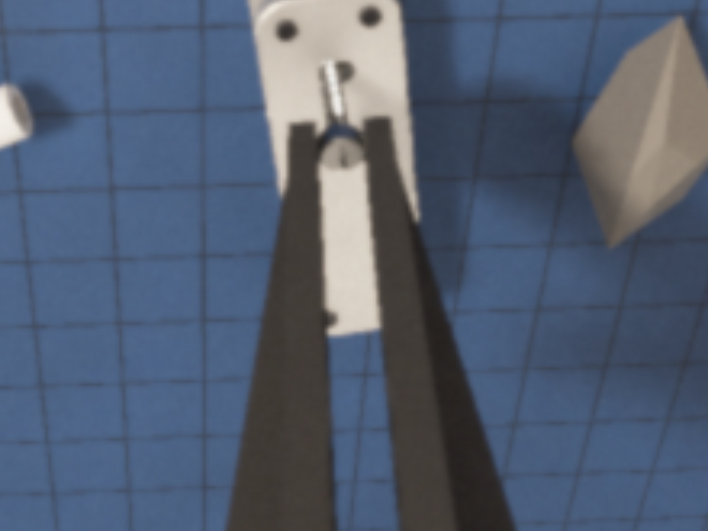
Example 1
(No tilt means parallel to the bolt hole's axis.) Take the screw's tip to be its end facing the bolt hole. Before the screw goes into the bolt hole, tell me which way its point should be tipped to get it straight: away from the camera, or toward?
Away
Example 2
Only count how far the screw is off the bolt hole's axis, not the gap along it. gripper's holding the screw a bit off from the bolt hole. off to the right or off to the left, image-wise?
to the left
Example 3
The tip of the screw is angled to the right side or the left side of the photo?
It is angled to the right side.
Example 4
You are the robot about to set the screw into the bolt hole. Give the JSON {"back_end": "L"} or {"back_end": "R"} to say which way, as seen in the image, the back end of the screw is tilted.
{"back_end": "L"}
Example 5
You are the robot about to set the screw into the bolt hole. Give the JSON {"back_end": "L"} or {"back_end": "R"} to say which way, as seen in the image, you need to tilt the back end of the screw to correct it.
{"back_end": "R"}
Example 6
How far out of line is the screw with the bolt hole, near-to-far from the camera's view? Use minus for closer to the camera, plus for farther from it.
-2.3 mm
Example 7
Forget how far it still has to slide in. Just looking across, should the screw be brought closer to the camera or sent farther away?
farther away
